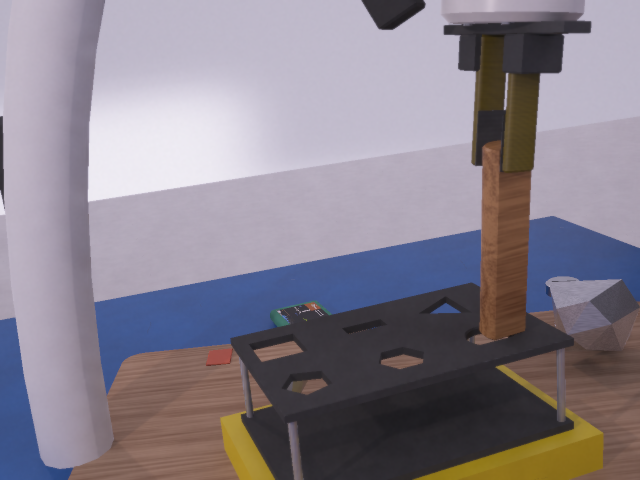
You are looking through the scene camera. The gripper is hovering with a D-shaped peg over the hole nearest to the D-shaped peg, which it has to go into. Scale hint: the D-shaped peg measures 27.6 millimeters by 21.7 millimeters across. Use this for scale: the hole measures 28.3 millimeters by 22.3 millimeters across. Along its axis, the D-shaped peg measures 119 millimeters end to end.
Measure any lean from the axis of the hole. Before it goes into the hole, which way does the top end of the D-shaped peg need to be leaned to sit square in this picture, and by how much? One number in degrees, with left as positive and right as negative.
3°
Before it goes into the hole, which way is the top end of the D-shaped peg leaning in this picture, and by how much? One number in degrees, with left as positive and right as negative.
-3°
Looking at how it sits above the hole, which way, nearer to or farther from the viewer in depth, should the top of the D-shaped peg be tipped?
Away from the viewer
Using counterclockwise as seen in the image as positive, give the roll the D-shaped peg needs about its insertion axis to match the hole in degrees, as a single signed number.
-4
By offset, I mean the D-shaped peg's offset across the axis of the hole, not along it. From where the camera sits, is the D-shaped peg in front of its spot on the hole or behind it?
behind
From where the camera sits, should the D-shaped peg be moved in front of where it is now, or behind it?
in front
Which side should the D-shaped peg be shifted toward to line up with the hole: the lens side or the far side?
the lens side
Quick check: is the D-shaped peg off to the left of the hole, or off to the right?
It's off to the right.
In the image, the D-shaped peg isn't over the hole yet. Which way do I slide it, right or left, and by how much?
Left, 8 mm
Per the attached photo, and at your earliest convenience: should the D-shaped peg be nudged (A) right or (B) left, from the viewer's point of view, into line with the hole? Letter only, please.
B
